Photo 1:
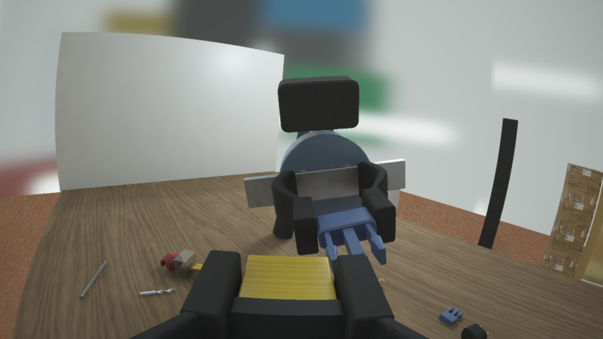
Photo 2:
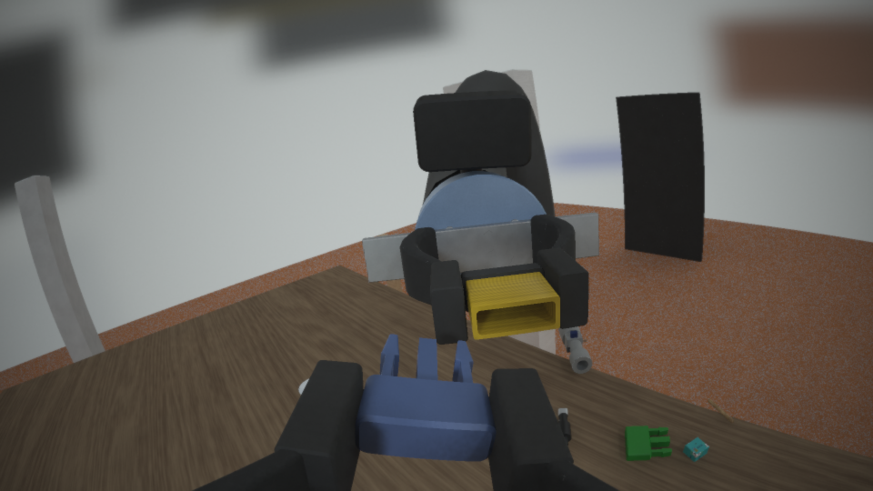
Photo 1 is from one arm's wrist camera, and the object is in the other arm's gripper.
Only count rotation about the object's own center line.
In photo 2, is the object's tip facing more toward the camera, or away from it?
away

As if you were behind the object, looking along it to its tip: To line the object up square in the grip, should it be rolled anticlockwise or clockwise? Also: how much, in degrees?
anticlockwise, 4 deg

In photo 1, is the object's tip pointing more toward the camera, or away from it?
toward
